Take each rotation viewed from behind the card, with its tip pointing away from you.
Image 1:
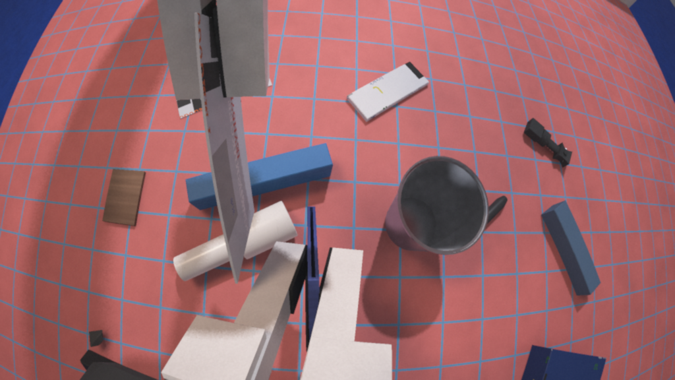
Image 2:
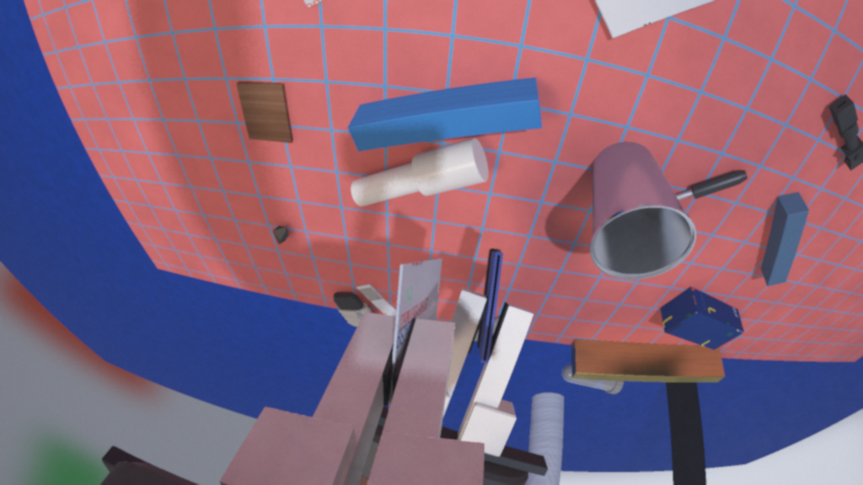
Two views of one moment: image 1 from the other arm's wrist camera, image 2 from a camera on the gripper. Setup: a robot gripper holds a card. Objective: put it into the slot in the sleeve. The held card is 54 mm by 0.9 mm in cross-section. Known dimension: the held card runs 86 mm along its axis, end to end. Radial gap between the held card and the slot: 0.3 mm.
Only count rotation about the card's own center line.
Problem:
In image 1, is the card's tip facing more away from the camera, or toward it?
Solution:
away

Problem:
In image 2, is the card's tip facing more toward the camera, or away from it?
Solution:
away
